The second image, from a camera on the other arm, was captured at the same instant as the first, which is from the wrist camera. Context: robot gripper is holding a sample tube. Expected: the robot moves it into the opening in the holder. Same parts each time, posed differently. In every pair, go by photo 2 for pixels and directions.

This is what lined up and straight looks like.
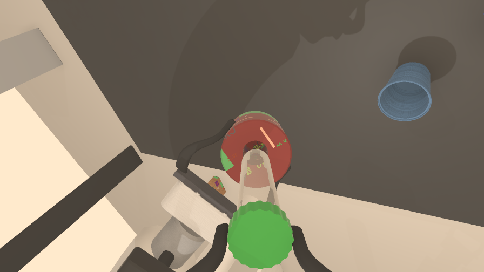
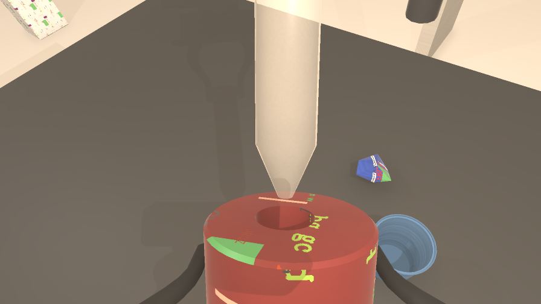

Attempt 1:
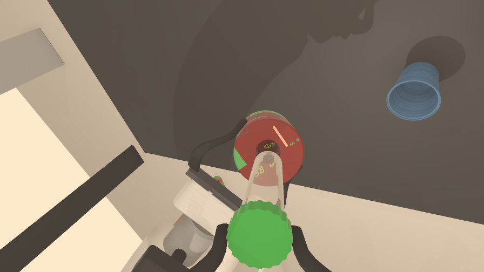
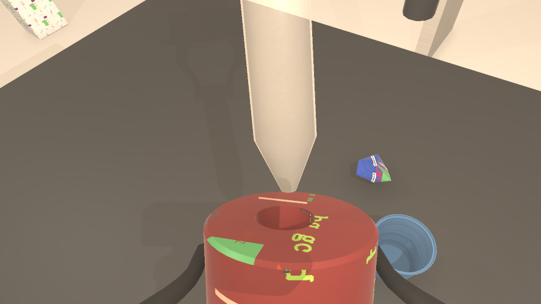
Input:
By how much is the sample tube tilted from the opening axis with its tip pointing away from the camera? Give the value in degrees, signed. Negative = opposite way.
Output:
3
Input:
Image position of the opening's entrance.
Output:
[285, 216]

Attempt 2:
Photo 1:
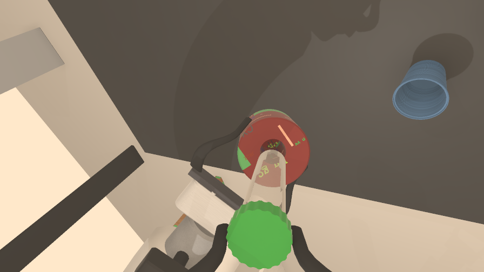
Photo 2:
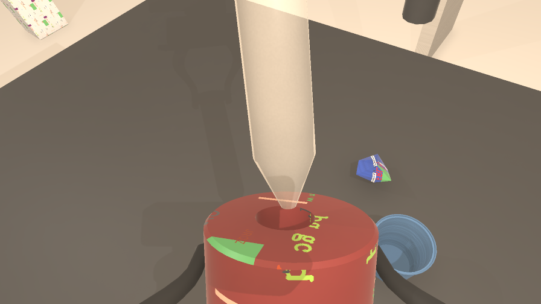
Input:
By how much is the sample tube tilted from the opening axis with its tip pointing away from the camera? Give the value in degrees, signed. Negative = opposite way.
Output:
5
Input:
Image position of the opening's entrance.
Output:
[285, 216]

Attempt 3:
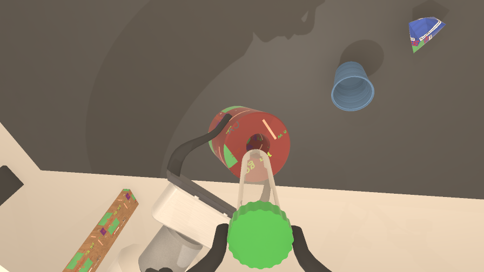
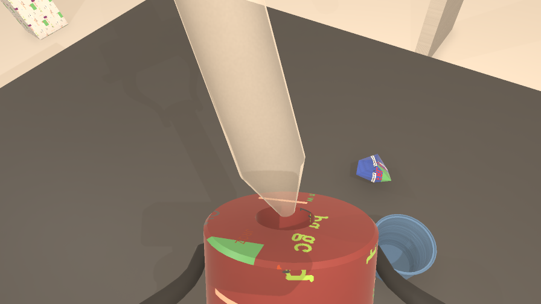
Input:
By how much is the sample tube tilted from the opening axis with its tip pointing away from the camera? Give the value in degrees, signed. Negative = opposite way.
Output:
15
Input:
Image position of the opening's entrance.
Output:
[285, 216]
